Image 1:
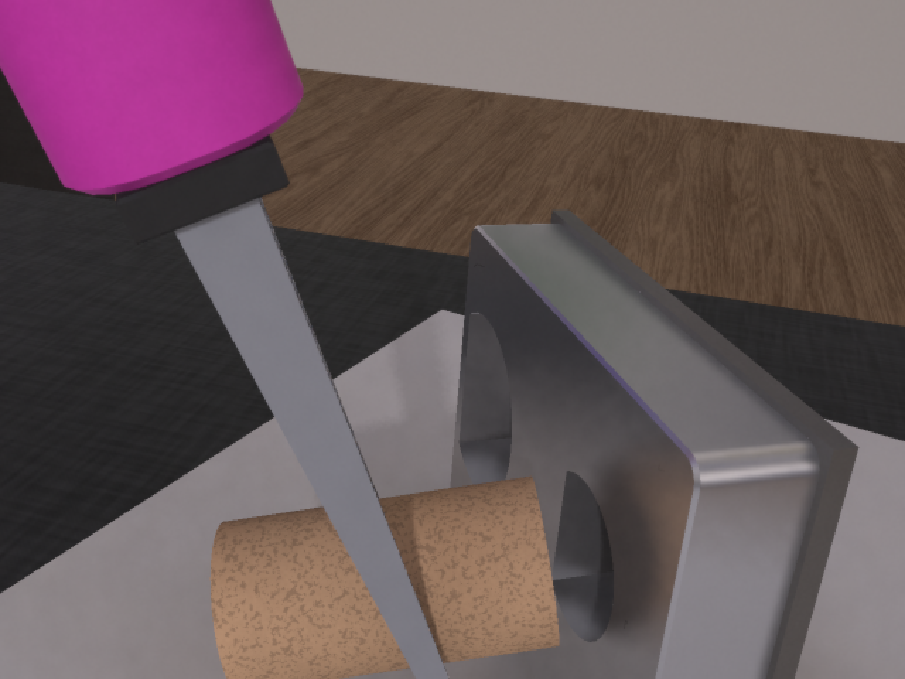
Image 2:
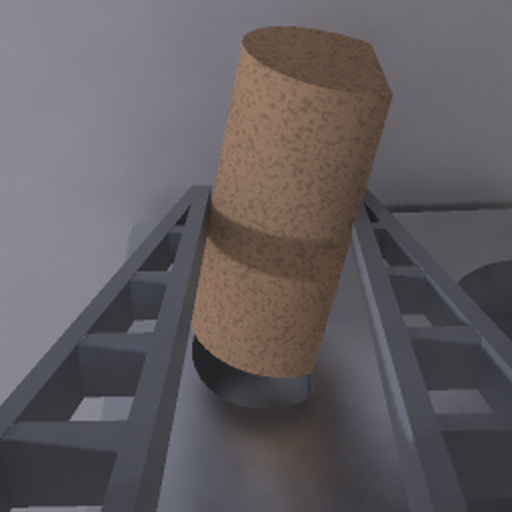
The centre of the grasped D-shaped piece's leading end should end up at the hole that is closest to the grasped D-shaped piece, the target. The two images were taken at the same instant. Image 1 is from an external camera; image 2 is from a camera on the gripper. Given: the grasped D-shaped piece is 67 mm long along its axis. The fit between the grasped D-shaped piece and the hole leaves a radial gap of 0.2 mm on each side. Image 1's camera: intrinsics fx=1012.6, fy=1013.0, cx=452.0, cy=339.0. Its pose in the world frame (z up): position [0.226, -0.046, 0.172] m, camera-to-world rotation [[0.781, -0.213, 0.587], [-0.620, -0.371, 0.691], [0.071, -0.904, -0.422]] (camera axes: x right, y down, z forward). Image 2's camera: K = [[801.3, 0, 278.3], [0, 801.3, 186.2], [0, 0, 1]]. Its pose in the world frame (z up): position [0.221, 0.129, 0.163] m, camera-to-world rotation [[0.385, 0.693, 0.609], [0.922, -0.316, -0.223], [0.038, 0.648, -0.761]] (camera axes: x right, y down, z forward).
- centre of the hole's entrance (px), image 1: x=576, y=555
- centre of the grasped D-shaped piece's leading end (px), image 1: x=544, y=559
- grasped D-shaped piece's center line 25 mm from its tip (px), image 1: x=428, y=576
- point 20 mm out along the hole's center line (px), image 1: x=489, y=566
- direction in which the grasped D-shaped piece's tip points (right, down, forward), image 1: [0.99, -0.15, 0.00]
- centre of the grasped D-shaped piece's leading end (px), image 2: x=265, y=324
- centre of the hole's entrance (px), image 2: x=266, y=344
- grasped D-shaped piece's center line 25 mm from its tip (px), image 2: x=287, y=236
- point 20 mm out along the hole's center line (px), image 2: x=264, y=289
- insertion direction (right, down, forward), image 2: [0.01, 0.76, 0.65]
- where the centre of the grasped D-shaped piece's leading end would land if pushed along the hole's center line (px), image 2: x=266, y=344
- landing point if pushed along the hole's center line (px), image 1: x=576, y=555
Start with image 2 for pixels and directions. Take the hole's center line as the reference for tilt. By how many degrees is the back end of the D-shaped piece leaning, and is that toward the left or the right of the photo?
13°, toward the right.
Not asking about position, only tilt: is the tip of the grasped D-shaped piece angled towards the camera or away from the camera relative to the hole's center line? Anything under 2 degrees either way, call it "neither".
towards
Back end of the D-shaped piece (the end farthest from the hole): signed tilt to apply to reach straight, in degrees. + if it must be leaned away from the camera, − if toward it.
-12°
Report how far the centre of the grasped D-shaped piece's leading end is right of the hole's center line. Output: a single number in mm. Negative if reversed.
0.0
